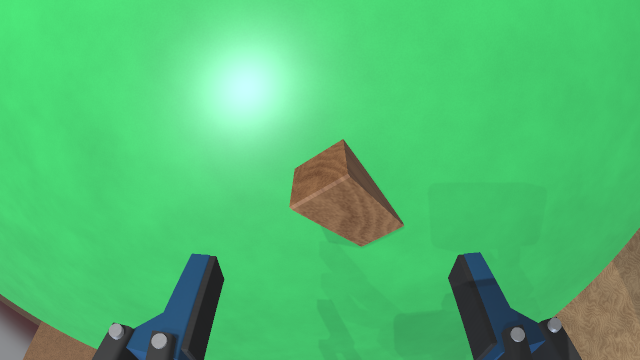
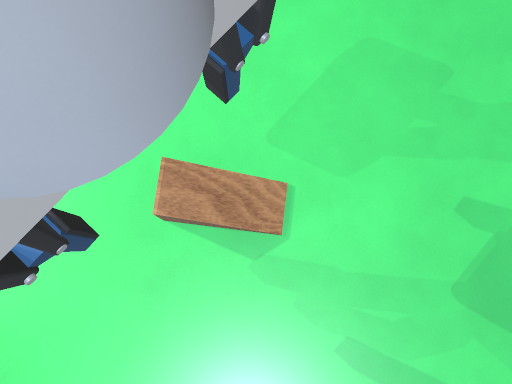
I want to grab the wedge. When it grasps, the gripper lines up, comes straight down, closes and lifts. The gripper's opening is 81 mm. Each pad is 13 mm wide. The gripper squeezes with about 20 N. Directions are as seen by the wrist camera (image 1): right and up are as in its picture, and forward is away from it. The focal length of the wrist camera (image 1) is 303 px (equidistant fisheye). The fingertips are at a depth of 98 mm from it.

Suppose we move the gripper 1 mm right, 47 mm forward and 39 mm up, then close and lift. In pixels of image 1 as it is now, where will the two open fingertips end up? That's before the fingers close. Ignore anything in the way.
(252, 161) and (417, 162)

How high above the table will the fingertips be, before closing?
15 mm

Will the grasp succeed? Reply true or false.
false

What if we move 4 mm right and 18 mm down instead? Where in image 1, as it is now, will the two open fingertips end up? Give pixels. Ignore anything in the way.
(235, 314) and (456, 310)

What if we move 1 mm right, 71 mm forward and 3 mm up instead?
(262, 228) and (403, 227)

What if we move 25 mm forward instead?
(239, 251) and (428, 250)

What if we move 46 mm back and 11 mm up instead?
(148, 275) and (538, 270)
